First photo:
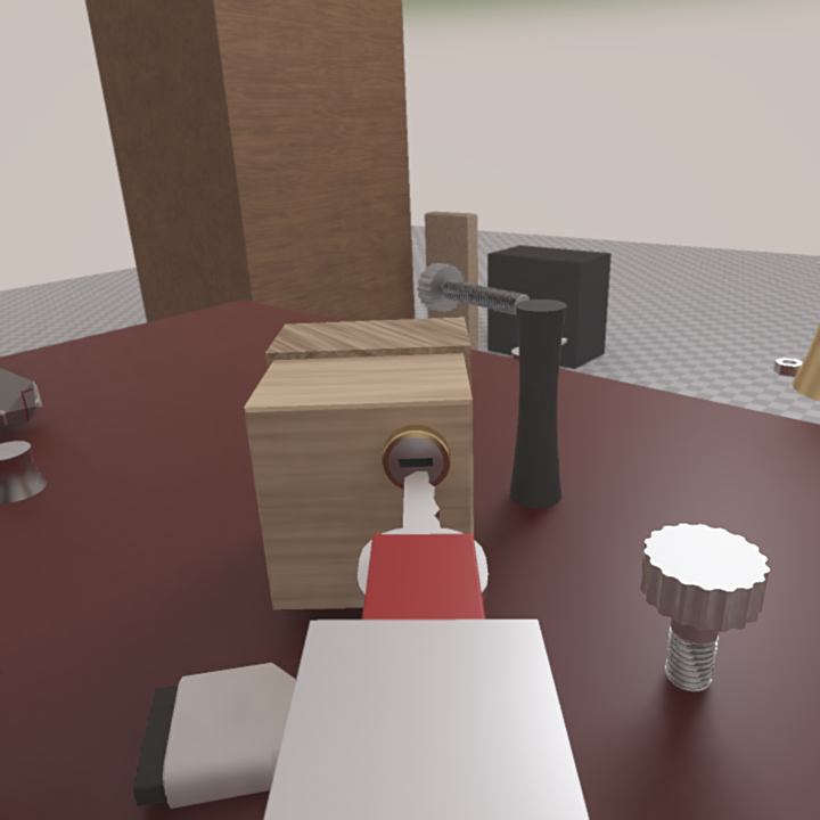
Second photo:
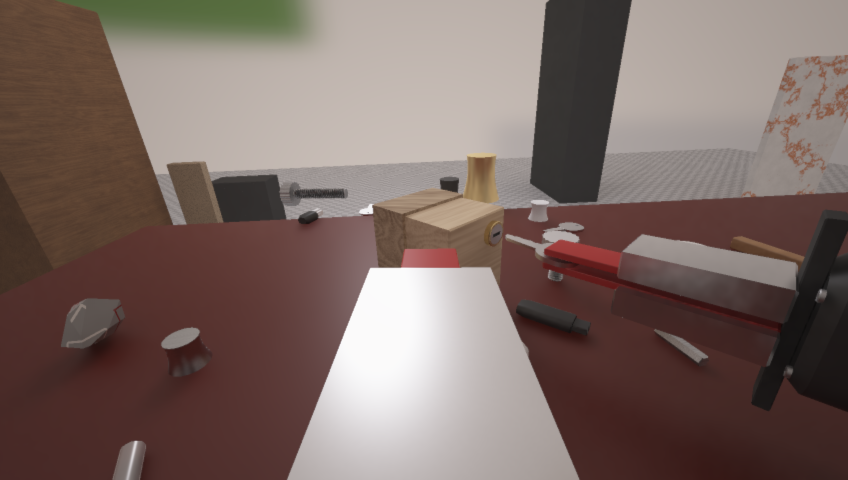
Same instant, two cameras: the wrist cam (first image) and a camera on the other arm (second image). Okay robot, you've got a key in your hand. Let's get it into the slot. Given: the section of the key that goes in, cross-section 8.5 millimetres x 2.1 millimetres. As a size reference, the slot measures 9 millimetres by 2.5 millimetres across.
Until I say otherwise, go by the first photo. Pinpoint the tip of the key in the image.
(421,474)

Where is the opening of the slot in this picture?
(415,462)

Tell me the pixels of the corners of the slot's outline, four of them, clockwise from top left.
(398,458), (432,457), (433,466), (399,467)

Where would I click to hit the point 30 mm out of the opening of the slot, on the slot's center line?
(415,524)

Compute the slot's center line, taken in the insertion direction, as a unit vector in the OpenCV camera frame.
[0.01, -0.37, 0.93]

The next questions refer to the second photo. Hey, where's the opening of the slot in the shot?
(496,234)

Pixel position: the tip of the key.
(506,236)

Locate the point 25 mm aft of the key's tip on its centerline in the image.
(539,248)

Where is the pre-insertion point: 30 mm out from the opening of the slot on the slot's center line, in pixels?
(536,245)

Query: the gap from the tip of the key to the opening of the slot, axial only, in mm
7.1 mm

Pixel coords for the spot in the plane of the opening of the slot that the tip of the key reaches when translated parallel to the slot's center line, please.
(497,233)

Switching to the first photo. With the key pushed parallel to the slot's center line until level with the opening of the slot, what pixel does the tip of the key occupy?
(421,462)

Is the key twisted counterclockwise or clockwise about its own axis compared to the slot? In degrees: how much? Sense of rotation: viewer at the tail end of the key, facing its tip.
clockwise, 2 degrees

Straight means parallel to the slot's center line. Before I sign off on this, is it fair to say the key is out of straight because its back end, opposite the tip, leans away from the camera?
Yes

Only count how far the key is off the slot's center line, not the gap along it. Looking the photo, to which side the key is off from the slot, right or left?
Right
